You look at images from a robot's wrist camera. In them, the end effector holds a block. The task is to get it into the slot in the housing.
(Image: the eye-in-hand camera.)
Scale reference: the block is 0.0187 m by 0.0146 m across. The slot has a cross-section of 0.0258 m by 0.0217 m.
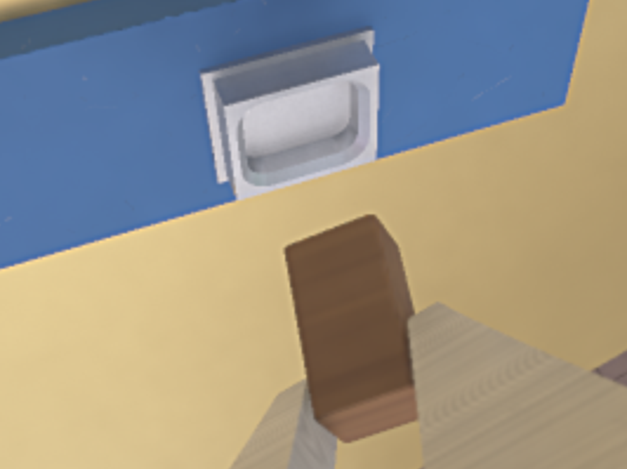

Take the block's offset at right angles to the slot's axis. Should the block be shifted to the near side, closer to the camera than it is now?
No

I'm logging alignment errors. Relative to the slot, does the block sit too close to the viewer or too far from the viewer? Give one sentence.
It sits too close to the viewer.

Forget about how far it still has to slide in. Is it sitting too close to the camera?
Yes

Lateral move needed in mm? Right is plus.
3.3 mm

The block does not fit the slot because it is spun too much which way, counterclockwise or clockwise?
counterclockwise

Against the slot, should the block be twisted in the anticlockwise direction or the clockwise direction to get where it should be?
clockwise

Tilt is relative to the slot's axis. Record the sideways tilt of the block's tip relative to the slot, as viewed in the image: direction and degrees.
Right, 12°

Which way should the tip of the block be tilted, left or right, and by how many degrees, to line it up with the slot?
Left, 12 degrees
